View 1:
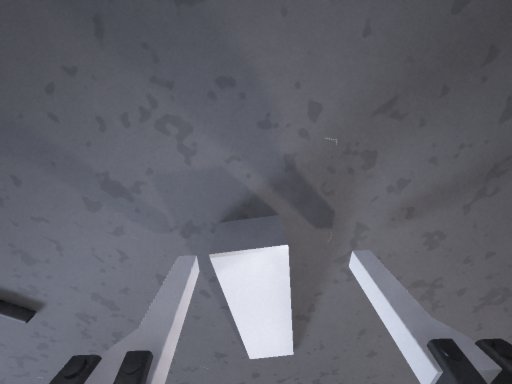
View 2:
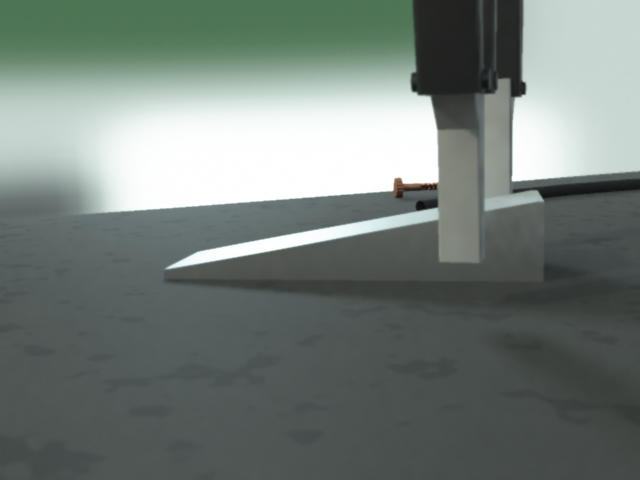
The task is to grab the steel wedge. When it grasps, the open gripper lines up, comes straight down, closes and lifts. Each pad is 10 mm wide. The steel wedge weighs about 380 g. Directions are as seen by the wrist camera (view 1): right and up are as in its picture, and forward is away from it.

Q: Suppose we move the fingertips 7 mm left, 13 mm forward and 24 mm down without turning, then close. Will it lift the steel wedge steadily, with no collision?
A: Yes.
